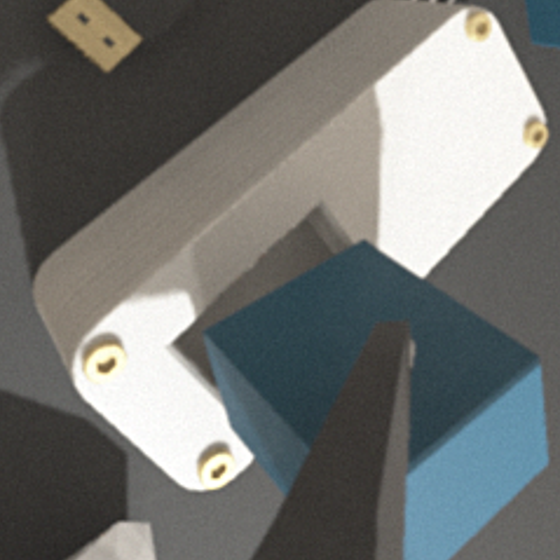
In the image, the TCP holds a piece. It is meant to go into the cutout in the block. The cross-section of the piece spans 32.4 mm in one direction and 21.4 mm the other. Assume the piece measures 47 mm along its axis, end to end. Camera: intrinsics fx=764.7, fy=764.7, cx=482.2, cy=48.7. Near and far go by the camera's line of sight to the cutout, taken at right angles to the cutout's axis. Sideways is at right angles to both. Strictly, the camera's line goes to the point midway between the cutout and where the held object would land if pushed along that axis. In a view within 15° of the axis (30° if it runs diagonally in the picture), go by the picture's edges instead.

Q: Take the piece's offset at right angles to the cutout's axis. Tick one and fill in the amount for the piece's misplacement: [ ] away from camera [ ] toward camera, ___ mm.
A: Away from camera, 2 mm
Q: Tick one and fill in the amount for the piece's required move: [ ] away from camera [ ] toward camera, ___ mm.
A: Toward camera, 2 mm
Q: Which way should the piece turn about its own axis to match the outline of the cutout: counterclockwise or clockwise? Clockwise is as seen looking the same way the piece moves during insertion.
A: counterclockwise
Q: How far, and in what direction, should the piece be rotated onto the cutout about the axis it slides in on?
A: 19 degrees counterclockwise
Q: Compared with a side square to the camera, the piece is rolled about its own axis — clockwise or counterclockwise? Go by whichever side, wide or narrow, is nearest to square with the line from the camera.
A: clockwise
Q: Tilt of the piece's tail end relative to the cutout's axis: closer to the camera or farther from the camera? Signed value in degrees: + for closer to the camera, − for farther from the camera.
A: -8
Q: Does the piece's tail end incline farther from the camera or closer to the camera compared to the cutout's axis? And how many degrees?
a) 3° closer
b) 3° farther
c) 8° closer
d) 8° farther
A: d
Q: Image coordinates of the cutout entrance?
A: (283,312)
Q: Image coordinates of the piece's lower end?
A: (297,327)
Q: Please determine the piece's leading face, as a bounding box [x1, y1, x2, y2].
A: [204, 241, 374, 420]
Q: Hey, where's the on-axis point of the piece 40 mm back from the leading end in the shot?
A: (438,455)
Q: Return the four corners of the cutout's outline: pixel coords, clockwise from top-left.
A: (171,345), (320,206), (377,284), (245,421)
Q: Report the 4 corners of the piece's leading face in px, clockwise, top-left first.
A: (204,330), (359,241), (374,325), (230,420)
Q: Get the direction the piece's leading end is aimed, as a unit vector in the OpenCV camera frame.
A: [-0.68, -0.21, 0.70]
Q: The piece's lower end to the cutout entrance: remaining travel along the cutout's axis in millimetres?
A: 3 mm
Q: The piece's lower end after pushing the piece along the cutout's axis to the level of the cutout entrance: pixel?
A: (289,320)
